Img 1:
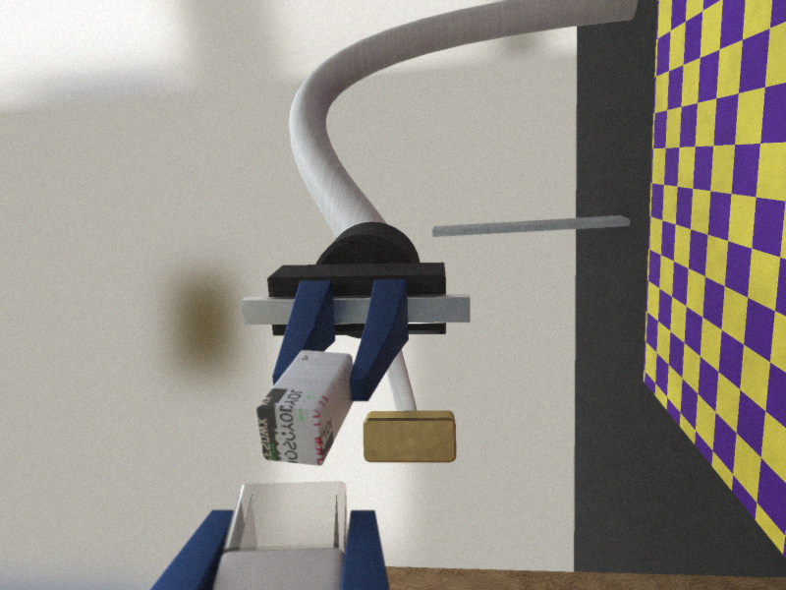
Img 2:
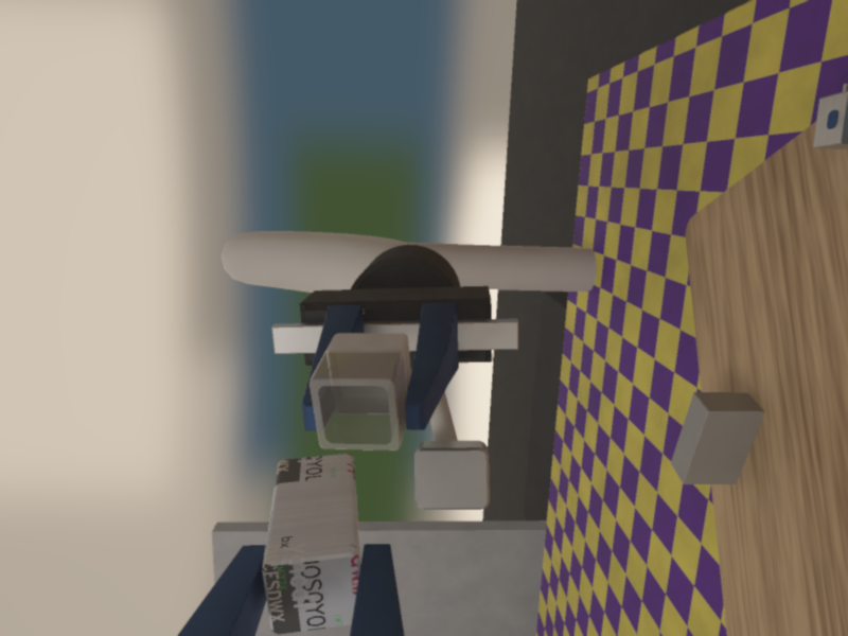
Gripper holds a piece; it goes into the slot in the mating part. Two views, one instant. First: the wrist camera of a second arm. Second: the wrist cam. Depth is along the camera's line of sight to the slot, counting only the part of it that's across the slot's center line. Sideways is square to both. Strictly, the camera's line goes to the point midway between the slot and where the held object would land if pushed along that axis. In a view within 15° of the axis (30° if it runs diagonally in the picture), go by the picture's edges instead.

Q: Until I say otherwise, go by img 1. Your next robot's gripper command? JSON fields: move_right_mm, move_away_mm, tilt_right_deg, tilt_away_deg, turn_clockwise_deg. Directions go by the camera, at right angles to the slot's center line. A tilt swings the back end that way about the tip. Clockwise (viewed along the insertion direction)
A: {"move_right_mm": 5.6, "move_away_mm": 3.3, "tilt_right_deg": -15, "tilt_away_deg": -1, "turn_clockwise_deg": -3}
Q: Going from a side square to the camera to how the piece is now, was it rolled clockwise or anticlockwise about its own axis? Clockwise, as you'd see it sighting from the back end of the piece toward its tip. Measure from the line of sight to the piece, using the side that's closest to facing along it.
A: Clockwise
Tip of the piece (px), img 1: (289, 437)
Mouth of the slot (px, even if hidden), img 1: (296, 519)
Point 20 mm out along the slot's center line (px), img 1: (303, 466)
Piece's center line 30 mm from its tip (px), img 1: (320, 387)
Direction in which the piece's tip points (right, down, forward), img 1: [-0.20, 0.36, -0.91]
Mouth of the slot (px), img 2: (355, 415)
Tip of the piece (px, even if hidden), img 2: (318, 486)
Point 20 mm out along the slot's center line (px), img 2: (340, 455)
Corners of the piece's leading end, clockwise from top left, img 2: (279, 460), (351, 453), (355, 511), (286, 518)
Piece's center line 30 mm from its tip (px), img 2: (315, 565)
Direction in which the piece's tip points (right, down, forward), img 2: [-0.14, -0.35, 0.93]
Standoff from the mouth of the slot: 28.5 mm
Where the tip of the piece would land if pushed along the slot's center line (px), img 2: (342, 426)
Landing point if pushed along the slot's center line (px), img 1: (276, 508)
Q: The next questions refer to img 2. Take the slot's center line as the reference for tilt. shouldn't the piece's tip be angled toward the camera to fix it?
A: yes
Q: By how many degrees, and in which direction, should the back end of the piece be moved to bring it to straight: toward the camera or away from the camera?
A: 9.4°, away from the camera
